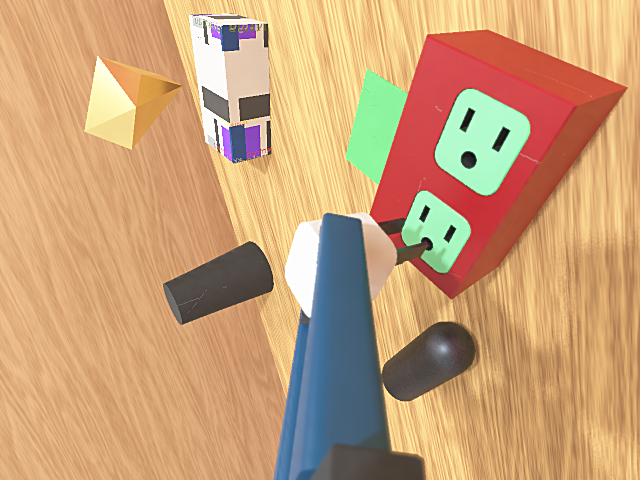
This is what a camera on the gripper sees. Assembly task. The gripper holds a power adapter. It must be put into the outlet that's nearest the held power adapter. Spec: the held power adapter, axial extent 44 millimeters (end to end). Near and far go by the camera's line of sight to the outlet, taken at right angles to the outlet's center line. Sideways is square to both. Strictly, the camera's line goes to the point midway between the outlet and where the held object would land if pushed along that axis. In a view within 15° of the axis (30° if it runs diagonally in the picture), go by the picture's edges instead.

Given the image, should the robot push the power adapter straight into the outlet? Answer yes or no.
No. Swing the power adapter's tail end 10° down in the image, pivoting on its leading end. Twist it 2° counterclockwise, as seen from its tail end. Move the power adapter 0.9 mm away from the camera. Then slide it straight in.
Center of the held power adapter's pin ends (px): [407, 246]
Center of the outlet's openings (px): [432, 233]
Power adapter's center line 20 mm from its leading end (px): [364, 257]
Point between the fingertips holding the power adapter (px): [329, 262]
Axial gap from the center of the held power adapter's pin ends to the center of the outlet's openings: 15.8 mm
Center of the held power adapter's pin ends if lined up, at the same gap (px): [405, 247]
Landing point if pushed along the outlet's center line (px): [433, 232]
